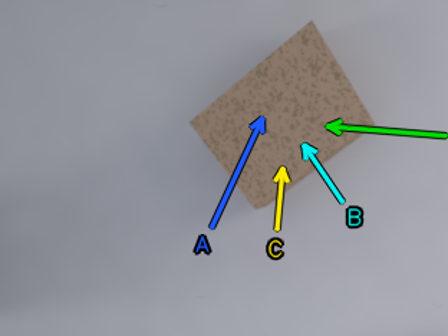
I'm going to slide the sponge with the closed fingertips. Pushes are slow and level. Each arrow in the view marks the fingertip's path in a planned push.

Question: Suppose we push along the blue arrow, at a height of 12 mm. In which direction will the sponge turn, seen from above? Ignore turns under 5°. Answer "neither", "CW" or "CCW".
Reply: CW
